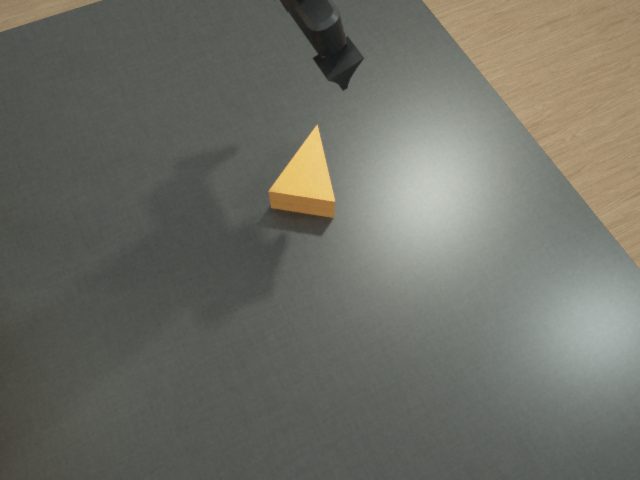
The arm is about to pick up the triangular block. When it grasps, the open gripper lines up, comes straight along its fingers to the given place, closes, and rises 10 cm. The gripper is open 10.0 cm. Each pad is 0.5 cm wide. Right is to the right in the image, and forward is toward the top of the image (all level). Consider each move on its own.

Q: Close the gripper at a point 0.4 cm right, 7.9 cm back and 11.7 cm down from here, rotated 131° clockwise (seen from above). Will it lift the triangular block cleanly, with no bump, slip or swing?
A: Yes

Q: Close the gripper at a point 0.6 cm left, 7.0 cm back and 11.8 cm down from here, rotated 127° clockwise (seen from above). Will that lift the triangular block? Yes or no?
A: Yes

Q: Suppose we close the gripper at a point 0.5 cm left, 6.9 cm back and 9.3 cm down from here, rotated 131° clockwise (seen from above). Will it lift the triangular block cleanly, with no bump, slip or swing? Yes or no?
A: No

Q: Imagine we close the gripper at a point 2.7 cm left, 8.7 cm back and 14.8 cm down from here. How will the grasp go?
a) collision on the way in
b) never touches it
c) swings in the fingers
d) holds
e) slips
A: a

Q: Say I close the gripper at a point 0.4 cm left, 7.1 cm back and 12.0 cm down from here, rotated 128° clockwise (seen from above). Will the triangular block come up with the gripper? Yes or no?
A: Yes

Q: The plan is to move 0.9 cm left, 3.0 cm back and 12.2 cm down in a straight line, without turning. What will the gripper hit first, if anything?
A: The triangular block

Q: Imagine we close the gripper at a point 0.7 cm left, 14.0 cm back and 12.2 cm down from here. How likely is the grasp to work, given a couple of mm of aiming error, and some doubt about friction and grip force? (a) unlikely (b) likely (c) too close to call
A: a

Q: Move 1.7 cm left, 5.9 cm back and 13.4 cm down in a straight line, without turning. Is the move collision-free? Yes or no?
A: No

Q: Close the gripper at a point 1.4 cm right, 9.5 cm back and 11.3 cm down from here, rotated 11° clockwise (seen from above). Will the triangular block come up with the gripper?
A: No.
